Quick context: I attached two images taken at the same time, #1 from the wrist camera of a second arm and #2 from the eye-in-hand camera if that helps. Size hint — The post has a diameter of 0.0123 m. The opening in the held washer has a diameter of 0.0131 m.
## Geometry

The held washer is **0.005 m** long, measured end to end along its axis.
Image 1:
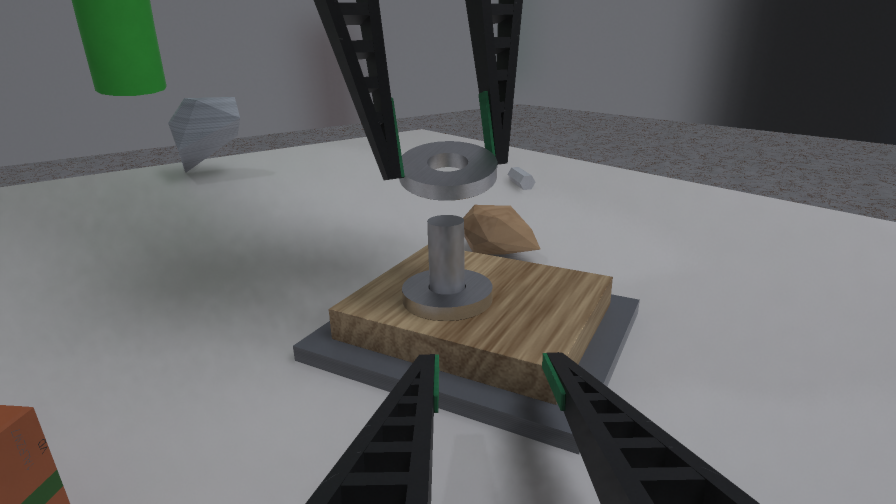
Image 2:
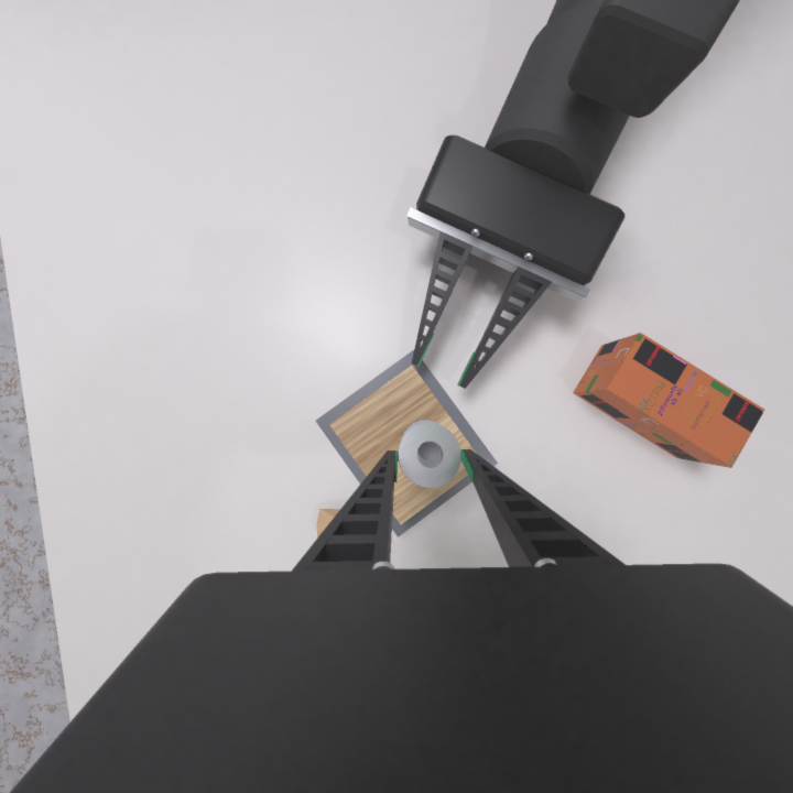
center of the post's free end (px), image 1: [445, 220]
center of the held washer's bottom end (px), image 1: [447, 176]
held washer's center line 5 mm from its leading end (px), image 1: [447, 162]
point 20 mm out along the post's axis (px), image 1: [444, 160]
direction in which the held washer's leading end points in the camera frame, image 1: [0.01, 0.81, 0.59]
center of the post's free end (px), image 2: [428, 449]
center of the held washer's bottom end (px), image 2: [428, 454]
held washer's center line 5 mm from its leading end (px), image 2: [430, 454]
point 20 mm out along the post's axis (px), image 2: [432, 455]
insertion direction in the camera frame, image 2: [-0.01, 0.05, 1.00]
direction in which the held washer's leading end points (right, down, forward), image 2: [-0.11, 0.27, 0.96]
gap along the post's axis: 15 mm
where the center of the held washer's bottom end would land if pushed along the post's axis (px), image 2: [426, 450]
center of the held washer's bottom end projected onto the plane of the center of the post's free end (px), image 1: [448, 219]
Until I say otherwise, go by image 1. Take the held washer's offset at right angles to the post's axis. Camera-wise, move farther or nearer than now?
Nearer
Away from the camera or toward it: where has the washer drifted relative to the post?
Away from it
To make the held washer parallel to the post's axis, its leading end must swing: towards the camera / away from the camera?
towards
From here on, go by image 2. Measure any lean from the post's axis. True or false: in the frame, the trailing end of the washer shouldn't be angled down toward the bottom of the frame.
False
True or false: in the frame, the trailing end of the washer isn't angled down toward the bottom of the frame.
True
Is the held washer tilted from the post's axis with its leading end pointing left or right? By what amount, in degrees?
left, 6 degrees
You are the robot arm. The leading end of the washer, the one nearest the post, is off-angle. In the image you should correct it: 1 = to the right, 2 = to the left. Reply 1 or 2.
1
